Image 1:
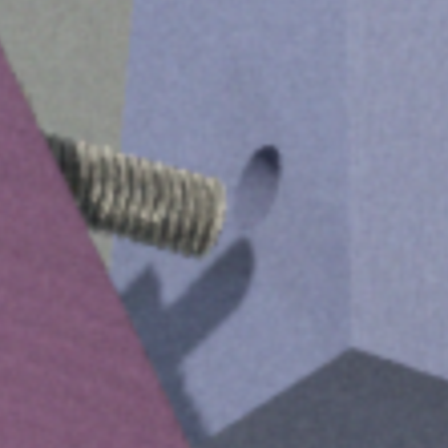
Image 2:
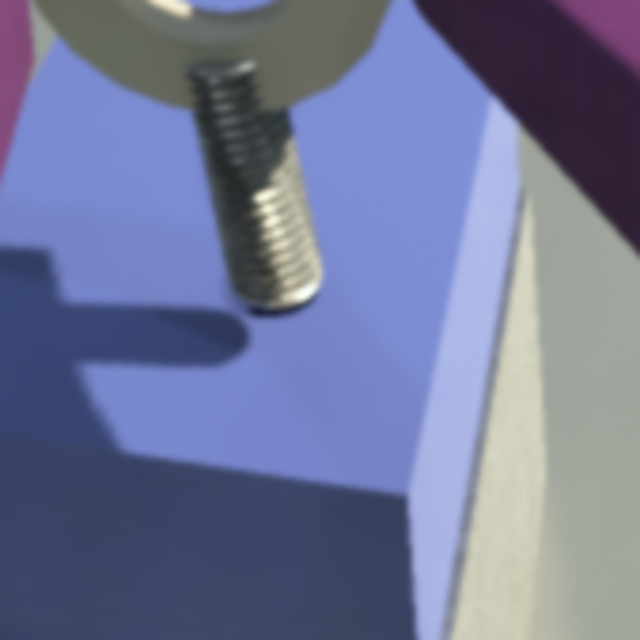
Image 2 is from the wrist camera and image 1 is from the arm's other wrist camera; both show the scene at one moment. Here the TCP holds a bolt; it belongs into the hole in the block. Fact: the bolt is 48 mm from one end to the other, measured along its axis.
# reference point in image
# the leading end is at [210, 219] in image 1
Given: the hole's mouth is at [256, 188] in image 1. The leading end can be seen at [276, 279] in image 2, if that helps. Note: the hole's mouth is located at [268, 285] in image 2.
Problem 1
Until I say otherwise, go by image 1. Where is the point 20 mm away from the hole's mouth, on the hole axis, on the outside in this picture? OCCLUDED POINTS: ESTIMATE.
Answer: [71, 121]

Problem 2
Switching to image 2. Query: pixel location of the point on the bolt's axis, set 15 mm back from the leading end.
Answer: [244, 130]

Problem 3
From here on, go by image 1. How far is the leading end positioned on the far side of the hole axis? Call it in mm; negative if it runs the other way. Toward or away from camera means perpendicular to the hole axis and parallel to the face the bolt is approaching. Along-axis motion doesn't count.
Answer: -6.2

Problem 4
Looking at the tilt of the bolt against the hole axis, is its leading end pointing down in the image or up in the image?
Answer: up

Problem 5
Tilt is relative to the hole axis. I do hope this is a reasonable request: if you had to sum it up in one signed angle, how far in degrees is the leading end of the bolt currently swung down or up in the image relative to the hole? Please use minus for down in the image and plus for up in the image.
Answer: +4.5°

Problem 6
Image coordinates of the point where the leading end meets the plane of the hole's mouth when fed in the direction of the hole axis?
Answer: [270, 241]

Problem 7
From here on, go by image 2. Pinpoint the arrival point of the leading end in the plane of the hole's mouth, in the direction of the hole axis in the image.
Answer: [282, 340]

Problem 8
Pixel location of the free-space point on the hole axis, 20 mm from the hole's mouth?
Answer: [250, 93]

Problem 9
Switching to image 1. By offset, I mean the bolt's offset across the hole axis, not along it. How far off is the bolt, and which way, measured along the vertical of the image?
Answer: 4.3 mm toward the bottom

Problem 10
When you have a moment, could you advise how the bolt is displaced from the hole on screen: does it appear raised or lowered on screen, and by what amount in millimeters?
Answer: Lowered, 4.3 mm

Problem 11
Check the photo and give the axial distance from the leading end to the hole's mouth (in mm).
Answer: 6.4

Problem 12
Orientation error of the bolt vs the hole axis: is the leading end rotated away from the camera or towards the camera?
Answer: towards
